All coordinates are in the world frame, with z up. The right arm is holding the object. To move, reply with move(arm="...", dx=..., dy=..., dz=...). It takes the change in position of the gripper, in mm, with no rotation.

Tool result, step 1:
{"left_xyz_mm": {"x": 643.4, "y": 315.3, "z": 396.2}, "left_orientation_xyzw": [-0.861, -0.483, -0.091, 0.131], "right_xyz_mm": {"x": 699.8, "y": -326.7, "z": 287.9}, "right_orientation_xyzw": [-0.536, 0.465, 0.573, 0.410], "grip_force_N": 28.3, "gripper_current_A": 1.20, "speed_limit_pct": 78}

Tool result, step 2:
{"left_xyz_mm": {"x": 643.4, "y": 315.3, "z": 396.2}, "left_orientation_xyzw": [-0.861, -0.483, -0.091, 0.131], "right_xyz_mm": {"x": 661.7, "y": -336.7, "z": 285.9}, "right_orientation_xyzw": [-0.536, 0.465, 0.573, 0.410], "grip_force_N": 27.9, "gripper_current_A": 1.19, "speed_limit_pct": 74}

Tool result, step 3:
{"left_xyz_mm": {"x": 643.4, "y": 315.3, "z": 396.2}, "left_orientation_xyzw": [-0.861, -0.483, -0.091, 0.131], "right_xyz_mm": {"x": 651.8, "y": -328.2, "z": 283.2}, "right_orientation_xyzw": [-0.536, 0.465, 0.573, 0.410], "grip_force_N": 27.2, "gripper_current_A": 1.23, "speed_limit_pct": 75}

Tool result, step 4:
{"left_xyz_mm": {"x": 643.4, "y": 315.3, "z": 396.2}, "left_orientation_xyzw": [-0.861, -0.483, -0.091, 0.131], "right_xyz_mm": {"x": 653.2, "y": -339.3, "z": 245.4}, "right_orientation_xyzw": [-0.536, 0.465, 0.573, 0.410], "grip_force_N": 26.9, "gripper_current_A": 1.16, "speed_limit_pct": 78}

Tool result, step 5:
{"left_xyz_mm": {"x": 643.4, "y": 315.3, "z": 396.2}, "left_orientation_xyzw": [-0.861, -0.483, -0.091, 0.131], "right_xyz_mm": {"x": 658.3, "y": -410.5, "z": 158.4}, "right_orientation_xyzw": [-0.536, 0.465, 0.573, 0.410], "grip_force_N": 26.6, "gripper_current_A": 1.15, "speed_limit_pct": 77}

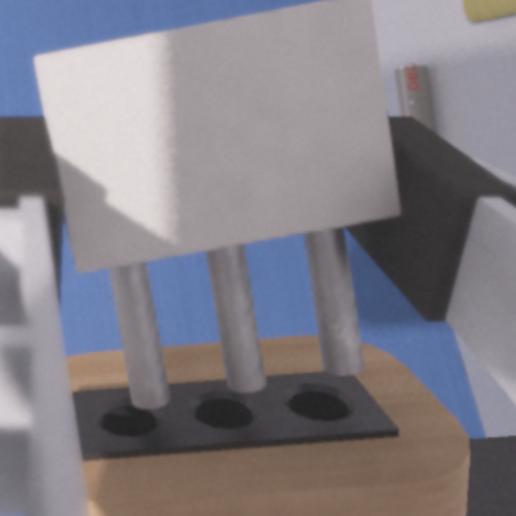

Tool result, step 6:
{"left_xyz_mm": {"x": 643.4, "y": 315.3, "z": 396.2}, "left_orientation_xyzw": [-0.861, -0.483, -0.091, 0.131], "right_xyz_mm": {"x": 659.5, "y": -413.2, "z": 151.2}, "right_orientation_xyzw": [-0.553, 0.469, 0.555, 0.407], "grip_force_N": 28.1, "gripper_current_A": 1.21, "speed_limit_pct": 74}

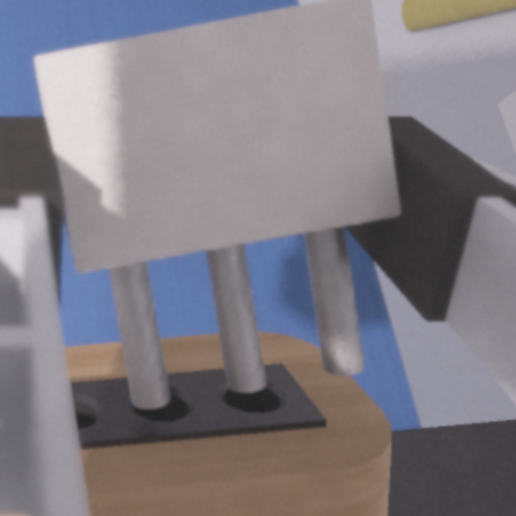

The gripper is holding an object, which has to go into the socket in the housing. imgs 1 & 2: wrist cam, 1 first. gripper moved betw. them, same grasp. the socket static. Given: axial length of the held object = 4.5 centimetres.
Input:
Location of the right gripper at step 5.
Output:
{"x": 658.3, "y": -410.5, "z": 158.4}
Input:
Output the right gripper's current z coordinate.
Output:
151.2 mm
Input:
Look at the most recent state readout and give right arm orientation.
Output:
[-0.553, 0.469, 0.555, 0.407]
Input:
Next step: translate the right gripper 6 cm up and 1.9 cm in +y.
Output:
move(arm="right", dx=0.0, dy=19.0, dz=60.0)
